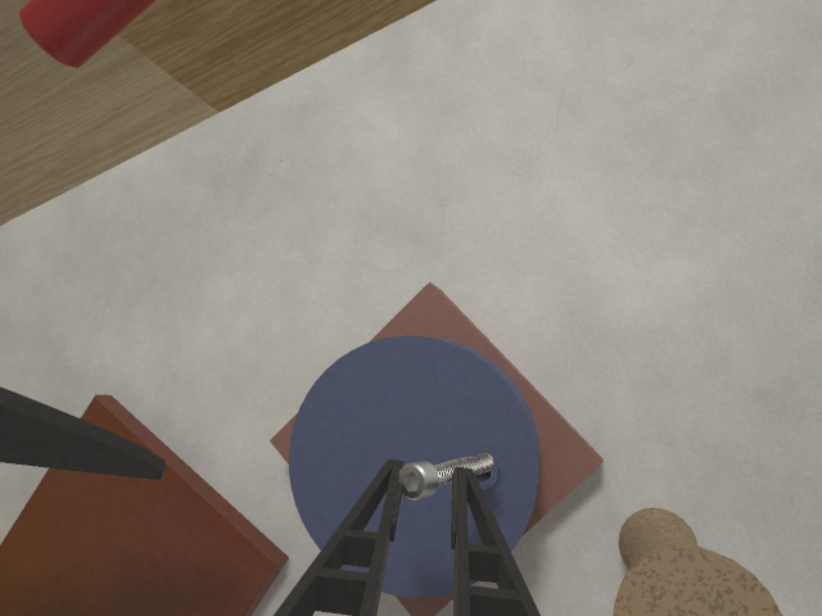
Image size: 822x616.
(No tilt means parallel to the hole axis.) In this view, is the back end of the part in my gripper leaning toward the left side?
Yes
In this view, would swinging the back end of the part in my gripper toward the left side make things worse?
Yes
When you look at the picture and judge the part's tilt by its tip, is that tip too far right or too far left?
The tip is too far right.
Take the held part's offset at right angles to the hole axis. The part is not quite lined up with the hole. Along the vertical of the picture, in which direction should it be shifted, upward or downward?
Downward
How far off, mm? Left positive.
-3 mm
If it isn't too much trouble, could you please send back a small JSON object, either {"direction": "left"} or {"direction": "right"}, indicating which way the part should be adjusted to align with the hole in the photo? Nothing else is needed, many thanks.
{"direction": "left"}
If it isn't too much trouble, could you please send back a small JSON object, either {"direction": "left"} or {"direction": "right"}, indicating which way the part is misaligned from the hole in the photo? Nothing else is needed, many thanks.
{"direction": "right"}
